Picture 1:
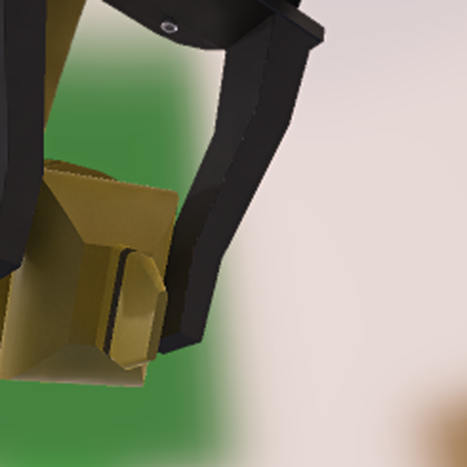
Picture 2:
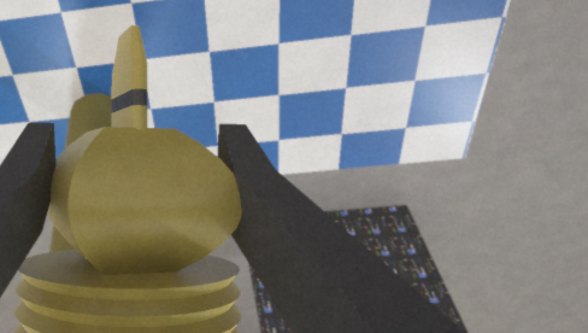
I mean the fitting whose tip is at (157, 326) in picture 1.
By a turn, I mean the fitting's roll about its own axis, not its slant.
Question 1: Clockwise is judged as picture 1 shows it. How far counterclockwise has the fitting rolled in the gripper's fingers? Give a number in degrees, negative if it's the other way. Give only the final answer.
15
